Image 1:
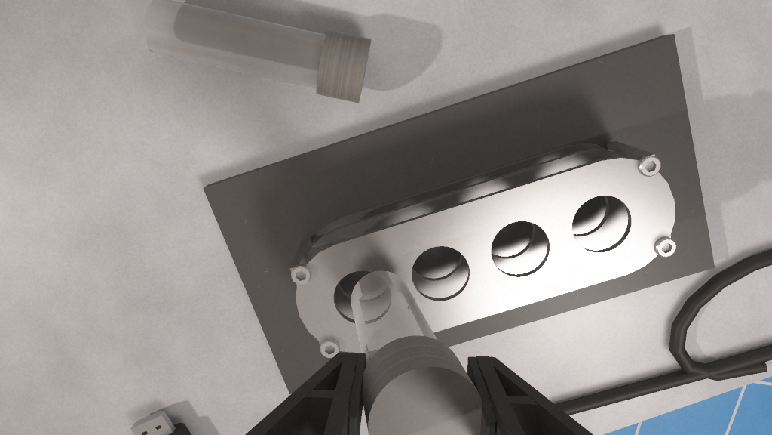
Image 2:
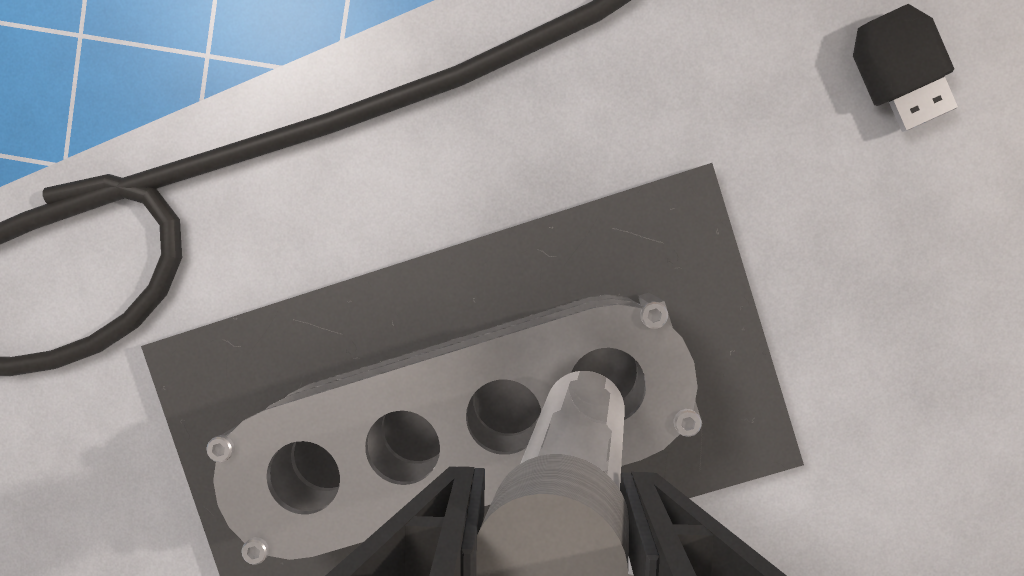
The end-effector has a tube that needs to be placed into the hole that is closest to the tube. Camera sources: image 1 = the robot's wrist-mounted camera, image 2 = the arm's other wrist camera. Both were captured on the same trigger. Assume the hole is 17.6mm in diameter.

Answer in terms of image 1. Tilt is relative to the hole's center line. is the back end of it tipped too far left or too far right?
right
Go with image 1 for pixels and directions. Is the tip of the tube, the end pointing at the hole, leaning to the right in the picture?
No
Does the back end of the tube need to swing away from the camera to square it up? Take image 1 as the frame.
Yes
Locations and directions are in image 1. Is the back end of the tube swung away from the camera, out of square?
No
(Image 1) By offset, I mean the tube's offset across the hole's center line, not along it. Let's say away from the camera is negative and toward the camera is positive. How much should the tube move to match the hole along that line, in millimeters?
-3 mm
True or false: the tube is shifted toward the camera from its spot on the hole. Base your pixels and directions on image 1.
True
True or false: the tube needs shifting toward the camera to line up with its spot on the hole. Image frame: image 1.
False
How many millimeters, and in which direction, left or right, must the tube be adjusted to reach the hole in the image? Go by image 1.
5 mm, left
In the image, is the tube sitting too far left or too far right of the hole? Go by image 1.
Right
